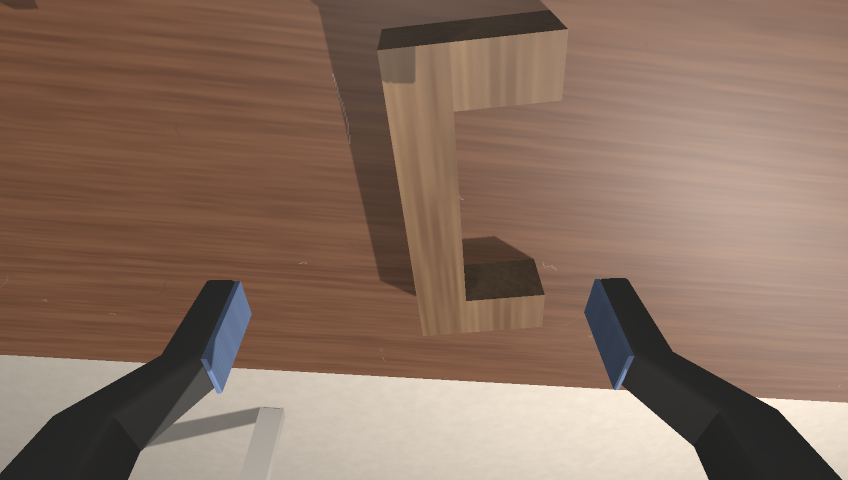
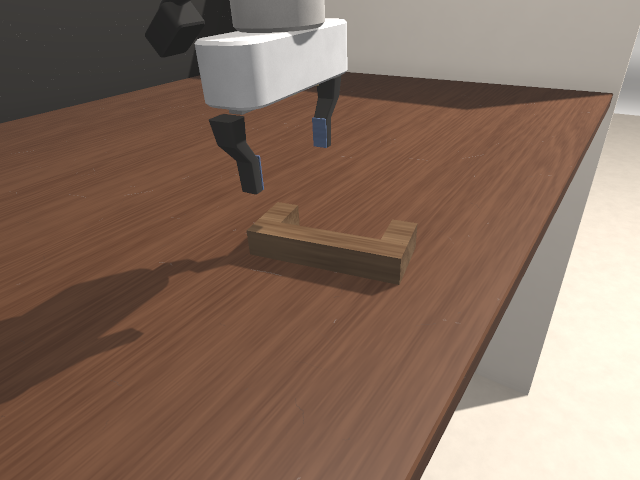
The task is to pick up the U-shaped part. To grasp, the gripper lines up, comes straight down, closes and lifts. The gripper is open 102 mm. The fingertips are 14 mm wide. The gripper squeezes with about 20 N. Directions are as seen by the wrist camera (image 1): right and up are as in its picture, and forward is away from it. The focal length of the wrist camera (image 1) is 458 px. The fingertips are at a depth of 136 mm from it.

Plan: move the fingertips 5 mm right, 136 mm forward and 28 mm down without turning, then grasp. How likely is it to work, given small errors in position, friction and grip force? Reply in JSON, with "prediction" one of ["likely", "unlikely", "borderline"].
{"prediction": "unlikely"}
